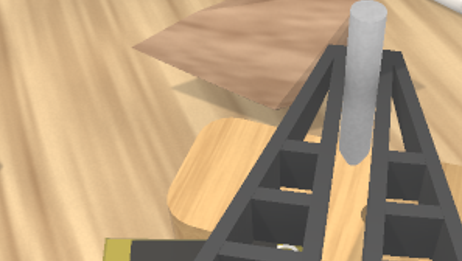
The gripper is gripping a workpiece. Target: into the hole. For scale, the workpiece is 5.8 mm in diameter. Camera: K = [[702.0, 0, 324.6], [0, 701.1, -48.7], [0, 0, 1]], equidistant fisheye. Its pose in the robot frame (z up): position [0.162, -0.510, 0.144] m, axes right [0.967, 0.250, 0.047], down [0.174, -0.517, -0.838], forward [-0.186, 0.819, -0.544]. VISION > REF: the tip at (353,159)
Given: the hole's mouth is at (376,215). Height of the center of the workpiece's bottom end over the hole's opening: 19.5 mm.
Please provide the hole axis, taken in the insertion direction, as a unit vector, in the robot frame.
[0.00, 0.00, -1.00]

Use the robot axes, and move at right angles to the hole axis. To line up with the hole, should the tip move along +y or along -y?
+y

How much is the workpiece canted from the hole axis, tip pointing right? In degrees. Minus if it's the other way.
0.2

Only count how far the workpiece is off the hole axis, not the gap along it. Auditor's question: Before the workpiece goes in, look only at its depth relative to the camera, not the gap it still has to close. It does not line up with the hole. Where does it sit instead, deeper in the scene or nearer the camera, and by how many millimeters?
Nearer the camera, 2.1 mm

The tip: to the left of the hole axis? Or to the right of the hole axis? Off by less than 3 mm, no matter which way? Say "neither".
left

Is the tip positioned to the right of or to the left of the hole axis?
left

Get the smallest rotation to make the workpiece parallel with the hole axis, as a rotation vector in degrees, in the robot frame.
[0, 0, 0]

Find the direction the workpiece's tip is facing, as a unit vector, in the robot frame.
[0.00, 0.00, -1.00]
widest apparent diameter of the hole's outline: 32 px
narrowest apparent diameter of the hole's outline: 25 px
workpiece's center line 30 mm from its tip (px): (365,39)
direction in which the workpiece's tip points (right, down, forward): [-0.04, 0.84, 0.54]
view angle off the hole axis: 36.1°
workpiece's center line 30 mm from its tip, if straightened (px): (366,39)
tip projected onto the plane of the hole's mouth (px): (346,218)
